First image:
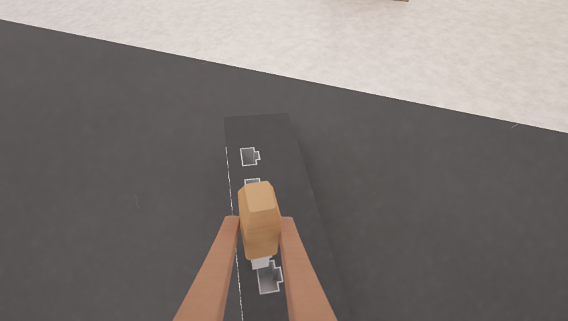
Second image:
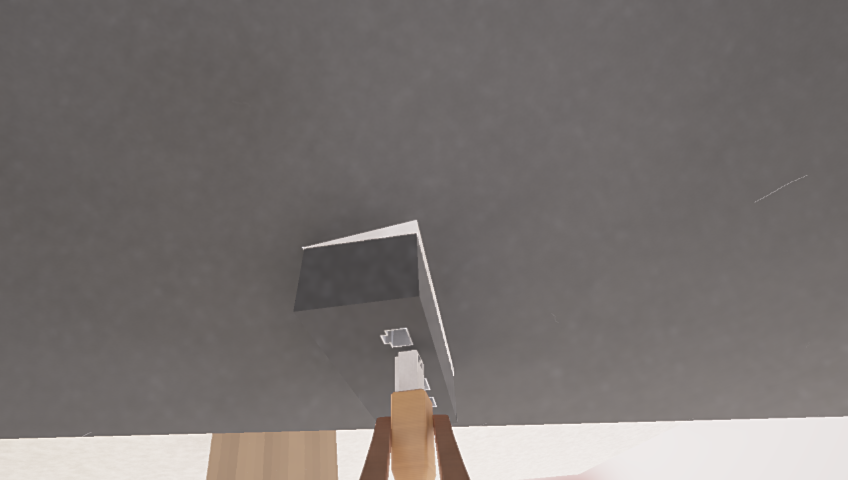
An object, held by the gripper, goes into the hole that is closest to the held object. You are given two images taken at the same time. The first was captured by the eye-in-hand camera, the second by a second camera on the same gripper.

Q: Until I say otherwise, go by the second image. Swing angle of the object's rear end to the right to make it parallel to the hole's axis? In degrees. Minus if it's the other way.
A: 0
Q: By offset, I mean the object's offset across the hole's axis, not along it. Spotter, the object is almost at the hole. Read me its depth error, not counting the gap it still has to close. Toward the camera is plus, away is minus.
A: -8 mm
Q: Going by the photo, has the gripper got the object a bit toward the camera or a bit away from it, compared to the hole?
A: A bit away from the camera, 8 mm.
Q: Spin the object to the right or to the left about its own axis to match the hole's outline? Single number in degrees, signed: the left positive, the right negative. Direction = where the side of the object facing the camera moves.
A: -3
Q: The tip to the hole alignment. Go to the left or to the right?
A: left
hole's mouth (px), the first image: [267, 276]
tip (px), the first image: [257, 254]
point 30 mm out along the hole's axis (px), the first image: [270, 246]
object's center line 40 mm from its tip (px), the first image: [259, 204]
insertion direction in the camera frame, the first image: [-0.08, 0.63, 0.77]
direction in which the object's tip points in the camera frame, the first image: [-0.08, 0.63, 0.77]
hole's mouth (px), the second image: [399, 337]
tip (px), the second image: [411, 357]
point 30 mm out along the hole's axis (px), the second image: [399, 423]
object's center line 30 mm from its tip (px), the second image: [413, 443]
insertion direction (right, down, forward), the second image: [-0.04, -0.77, 0.64]
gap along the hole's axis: 4 mm
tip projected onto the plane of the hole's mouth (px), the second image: [410, 347]
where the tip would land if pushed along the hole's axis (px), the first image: [257, 258]
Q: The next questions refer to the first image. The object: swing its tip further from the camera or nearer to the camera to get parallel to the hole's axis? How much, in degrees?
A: 0°
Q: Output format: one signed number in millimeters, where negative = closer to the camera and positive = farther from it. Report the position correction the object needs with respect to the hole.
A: -7
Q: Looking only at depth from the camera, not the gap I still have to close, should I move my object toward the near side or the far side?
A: Toward the near side.
